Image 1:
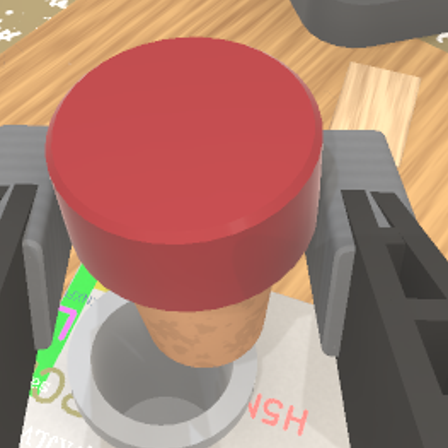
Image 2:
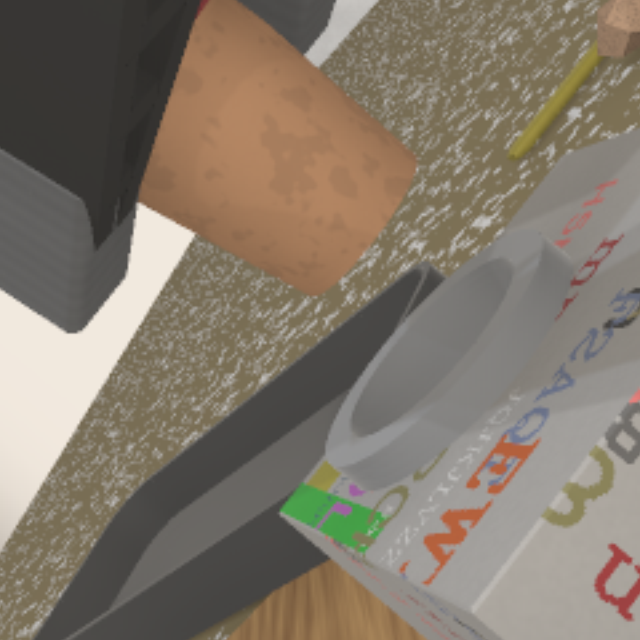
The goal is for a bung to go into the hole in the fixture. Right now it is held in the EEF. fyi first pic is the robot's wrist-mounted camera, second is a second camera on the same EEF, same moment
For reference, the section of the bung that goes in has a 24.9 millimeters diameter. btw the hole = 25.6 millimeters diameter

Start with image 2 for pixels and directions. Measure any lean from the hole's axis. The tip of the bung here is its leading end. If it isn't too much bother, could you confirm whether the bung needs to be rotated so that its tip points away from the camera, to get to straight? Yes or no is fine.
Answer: No

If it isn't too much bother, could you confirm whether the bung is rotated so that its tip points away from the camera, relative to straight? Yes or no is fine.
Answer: Yes

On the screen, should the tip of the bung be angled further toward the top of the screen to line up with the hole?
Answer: No

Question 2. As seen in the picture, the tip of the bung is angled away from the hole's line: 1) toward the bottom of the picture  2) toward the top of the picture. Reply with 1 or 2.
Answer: 2

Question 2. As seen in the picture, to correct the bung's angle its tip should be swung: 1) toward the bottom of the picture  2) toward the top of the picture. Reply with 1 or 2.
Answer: 1

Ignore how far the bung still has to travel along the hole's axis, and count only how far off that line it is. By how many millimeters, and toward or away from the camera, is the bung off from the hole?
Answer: 5 mm away from the camera.

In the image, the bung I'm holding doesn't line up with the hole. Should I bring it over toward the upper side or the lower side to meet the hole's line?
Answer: lower

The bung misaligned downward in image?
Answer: No

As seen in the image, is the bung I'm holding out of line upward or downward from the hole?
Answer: upward
